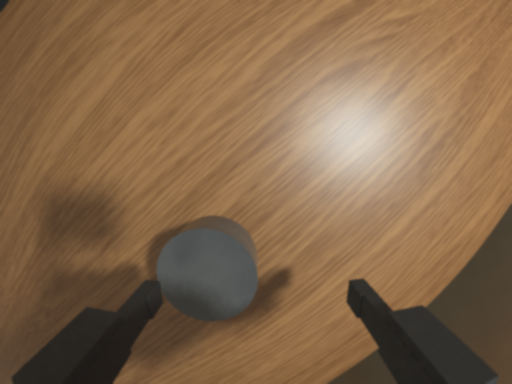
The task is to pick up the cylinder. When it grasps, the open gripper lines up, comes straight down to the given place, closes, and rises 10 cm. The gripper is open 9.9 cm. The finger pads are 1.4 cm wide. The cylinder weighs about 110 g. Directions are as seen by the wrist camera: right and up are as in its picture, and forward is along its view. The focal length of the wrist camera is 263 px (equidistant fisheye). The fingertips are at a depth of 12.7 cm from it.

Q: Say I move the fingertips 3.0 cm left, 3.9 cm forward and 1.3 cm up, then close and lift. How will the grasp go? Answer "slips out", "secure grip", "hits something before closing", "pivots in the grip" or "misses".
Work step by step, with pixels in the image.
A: Open fingertips: [139, 251] and [285, 254]
Their height above the table: 2.5 cm
Way in: clear.
The fingers overlap it by 1.4 cm from their tips.
Width at the pads: 6.2 cm
Once gripped, the pads press on it about 10° from head-on.
Weight: about 110 g
Center of mass: [210, 266], 1.1 cm horizontally from the middle of where it's gripped
The pads can hold that.
Answer: secure grip

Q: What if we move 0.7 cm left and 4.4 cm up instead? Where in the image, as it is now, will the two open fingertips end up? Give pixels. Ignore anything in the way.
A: [144, 210] and [338, 209]
